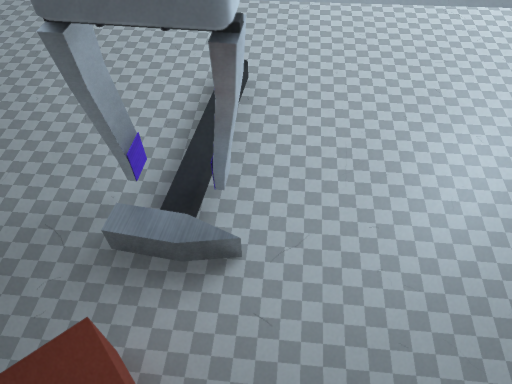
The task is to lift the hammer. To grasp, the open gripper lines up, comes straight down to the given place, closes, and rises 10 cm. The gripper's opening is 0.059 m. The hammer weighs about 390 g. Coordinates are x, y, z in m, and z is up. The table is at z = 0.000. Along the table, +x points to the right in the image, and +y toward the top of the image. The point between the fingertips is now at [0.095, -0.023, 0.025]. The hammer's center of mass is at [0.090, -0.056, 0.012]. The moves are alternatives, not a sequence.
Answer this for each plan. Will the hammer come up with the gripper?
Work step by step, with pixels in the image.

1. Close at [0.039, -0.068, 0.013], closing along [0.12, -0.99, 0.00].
Open fingertips: [102, 200] and [90, 269]
Their height above the table: 0.013 m
Way in: clear.
The fingers overlap it by 0.011 m from their tips.
They meet a corner or a slope.
That's too steep for friction to hold.
Answer: No

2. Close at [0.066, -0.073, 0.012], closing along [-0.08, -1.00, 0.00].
Open fingertips: [120, 276] and [144, 205]
Their height above the table: 0.012 m
Way in: clear.
The fingers overlap it by 0.013 m from their tips.
Width at the pads: 0.023 m
Once gripped, the pads press on it head-on.
Weight: about 390 g
Center of mass: [171, 218], 0.025 m horizontally from the middle of where it's gripped
The pads can hold that.
Answer: Yes

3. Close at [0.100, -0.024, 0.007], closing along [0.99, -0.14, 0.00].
Open fingertips: [154, 184] and [226, 192]
Their height above the table: 0.007 m
Way in: clear.
The fingers overlap it by 0.011 m from their tips.
Width at the pads: 0.023 m
Once gripped, the pads press on it head-on.
Weight: about 390 g
Center of mass: [171, 218], 0.033 m horizontally from the middle of where it's gripped
The pads can hold that.
Answer: Yes

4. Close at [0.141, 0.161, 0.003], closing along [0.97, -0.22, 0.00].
Open fingertips: [219, 58] and [272, 64]
Their height above the table: 0.003 m
Way in: clear.
Between the pads: nothing. They close 0.008 m to the side of it.
Answer: No

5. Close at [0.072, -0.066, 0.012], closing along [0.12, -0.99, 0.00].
Open fingertips: [146, 197] and [141, 265]
Their height above the table: 0.012 m
Way in: clear.
The fingers overlap it by 0.012 m from their tips.
Width at the pads: 0.033 m
Once gripped, the pads press on it head-on.
Weight: about 390 g
Center of mass: [171, 218], 0.020 m horizontally from the middle of where it's gripped
The pads can hold that.
Answer: Yes
